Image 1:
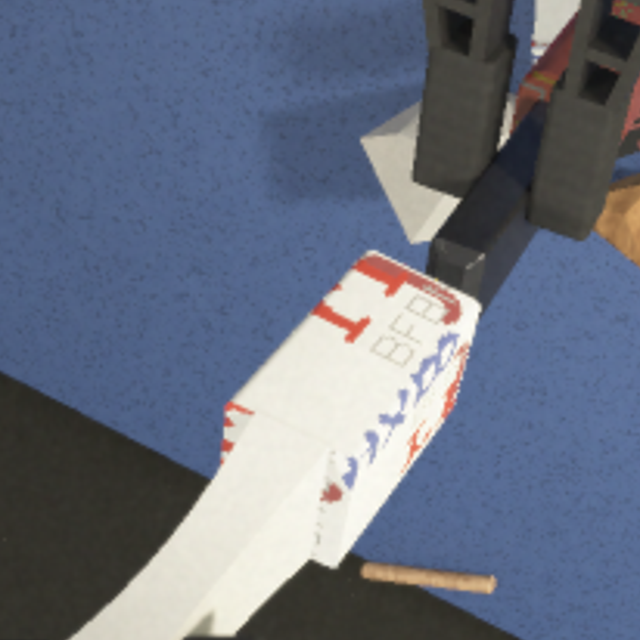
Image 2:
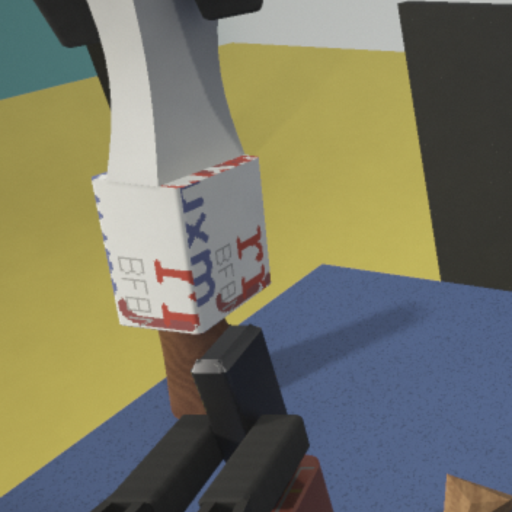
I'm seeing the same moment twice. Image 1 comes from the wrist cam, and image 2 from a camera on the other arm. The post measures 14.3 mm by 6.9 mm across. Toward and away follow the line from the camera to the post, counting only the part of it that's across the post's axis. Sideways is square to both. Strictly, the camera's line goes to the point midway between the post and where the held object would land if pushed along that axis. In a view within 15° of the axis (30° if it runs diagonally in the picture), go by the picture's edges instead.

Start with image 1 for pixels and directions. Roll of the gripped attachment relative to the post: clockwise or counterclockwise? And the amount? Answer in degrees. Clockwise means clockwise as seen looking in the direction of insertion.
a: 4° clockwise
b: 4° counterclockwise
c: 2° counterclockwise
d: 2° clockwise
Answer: a
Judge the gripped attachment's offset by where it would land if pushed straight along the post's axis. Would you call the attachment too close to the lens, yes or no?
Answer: Yes
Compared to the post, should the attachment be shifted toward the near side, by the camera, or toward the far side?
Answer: Toward the far side, 2.4 mm.
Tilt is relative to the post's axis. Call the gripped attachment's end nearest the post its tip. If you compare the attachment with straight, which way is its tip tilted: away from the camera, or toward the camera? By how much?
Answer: Toward the camera, 8 degrees
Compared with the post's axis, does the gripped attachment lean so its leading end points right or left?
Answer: Right
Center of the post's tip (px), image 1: (445, 296)
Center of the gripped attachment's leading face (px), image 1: (412, 331)
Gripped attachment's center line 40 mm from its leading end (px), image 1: (187, 607)
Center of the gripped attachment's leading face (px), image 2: (201, 302)
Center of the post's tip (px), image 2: (225, 341)
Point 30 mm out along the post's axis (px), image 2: (174, 193)
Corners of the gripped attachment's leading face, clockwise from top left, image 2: (116, 325), (202, 274), (273, 283), (201, 336)
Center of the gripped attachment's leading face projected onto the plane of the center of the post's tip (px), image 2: (217, 349)
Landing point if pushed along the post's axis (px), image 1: (448, 281)
